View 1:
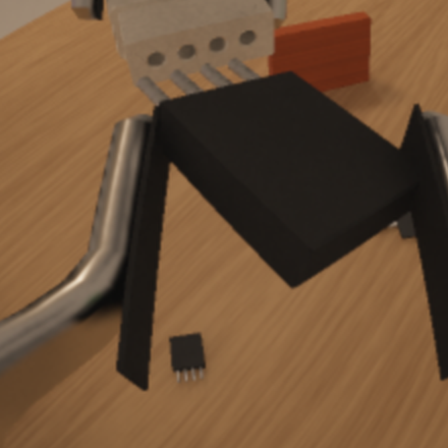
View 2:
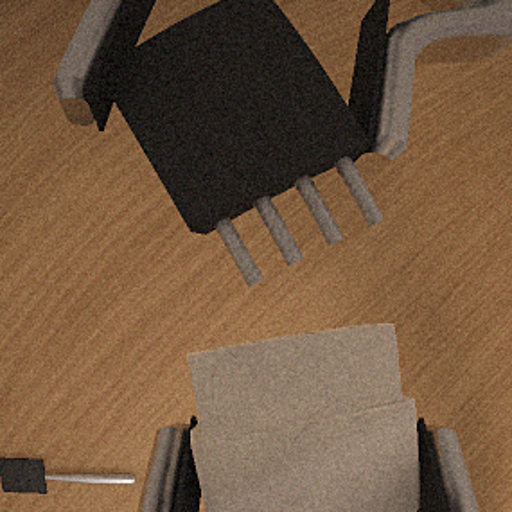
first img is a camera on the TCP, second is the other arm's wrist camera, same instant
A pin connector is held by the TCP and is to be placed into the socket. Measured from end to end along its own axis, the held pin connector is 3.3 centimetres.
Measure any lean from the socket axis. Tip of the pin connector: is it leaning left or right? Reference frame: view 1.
Left.
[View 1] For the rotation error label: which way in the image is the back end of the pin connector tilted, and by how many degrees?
Right, 20°
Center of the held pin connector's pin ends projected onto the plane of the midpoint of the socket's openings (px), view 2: (328, 332)
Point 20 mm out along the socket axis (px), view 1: (241, 138)
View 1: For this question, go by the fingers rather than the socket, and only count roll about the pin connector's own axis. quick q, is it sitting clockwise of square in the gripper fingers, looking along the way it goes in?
yes
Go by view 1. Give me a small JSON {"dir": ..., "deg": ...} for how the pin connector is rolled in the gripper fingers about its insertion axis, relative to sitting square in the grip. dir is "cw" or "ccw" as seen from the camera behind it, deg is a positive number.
{"dir": "cw", "deg": 17}
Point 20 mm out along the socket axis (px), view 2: (263, 177)
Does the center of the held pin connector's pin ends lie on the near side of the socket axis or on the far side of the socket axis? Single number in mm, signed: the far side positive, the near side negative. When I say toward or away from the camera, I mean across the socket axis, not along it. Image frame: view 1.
-4.5
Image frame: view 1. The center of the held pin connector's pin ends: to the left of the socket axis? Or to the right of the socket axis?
Left
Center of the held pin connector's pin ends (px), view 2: (316, 252)
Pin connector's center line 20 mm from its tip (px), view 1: (287, 155)
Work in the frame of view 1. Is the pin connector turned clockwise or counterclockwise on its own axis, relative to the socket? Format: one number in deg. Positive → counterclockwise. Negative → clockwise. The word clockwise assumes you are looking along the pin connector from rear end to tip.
-19
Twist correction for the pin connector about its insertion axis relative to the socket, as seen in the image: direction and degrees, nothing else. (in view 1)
counterclockwise 19°
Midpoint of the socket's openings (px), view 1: (202, 49)
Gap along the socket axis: 9.2 mm
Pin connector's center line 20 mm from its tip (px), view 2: (231, 107)
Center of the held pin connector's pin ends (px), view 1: (191, 72)
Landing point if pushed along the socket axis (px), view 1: (177, 35)
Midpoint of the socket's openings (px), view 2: (288, 336)
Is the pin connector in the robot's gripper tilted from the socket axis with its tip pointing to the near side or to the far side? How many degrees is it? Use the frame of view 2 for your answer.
Far side, 7°
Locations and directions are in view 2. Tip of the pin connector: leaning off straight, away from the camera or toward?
Away
